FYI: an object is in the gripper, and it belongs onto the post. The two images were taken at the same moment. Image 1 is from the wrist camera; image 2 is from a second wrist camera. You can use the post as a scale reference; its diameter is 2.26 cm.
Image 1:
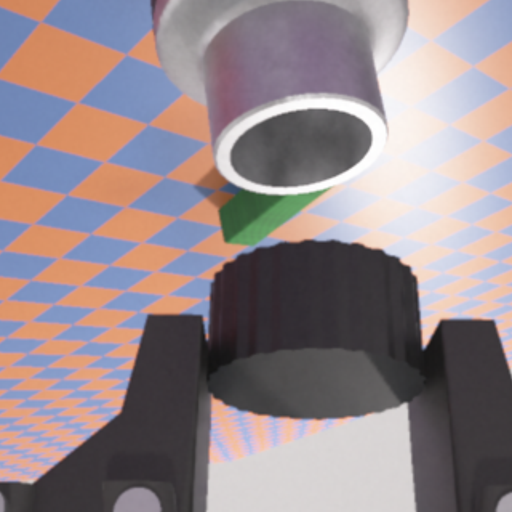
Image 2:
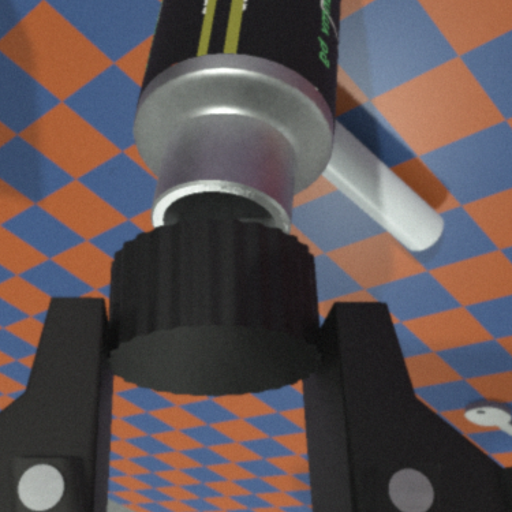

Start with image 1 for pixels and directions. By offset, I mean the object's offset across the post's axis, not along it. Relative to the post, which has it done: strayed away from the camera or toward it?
away
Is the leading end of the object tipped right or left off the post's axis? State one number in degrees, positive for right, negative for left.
7.4
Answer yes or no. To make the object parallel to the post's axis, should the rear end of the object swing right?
yes
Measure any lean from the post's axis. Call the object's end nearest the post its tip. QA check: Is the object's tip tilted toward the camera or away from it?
The tip is tilted 5.8° away from the camera.
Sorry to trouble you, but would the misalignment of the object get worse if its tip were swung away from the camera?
Yes
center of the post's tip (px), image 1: (301, 151)
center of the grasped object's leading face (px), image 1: (313, 291)
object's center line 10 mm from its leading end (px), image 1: (314, 361)
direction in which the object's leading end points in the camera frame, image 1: [0.01, -0.90, 0.43]
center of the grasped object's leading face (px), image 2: (212, 269)
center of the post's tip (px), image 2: (219, 227)
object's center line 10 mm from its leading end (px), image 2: (213, 338)
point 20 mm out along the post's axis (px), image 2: (203, 338)
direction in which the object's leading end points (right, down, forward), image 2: [0.01, -0.90, 0.43]
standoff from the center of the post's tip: 15 mm
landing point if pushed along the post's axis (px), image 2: (224, 184)
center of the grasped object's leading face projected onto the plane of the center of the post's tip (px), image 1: (298, 193)
